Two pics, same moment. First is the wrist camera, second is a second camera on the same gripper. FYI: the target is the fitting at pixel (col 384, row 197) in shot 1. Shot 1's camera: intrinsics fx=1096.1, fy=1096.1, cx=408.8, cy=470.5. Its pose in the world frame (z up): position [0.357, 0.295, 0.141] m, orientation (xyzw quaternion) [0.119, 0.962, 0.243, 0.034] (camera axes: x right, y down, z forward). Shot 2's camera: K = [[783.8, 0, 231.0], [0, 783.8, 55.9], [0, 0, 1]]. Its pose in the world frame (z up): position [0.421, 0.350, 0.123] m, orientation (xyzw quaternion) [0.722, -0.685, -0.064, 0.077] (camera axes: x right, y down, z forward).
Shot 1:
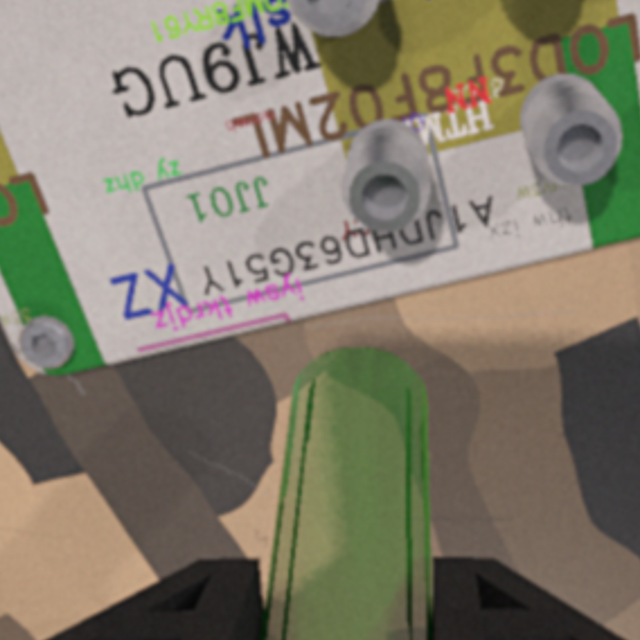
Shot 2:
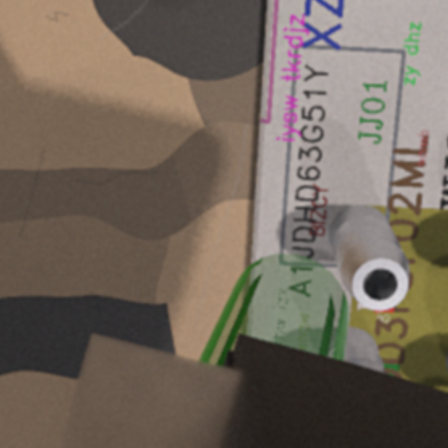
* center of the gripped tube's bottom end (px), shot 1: [359, 400]
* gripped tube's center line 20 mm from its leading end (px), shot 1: [352, 538]
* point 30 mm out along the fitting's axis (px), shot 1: [375, 286]
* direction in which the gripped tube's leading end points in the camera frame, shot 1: [0.00, -0.66, 0.75]
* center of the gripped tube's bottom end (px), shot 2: [289, 309]
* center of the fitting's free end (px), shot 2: [380, 284]
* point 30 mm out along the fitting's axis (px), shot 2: [436, 422]
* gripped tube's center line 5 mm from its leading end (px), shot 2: [283, 329]
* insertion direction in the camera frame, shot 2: [-0.01, -0.20, 0.98]
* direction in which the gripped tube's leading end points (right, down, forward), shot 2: [0.21, -0.14, 0.97]
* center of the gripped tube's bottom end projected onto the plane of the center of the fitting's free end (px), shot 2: [278, 240]
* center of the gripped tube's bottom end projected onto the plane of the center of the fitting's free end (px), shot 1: [367, 333]

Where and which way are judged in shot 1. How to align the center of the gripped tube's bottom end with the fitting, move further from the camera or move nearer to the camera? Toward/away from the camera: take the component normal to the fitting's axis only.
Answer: nearer

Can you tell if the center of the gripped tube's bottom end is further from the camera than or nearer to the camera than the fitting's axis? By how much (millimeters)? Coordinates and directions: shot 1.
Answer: 16 mm further

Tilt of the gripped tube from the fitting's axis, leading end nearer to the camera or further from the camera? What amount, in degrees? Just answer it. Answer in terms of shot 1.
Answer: 13 degrees nearer

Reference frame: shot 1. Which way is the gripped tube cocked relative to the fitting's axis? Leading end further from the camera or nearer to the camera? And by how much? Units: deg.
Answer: 13 degrees nearer

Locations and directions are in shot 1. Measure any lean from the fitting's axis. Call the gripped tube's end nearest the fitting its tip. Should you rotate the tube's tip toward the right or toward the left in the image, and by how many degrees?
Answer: Toward the right, 2°

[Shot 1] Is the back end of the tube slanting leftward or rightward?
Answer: It slants rightward.
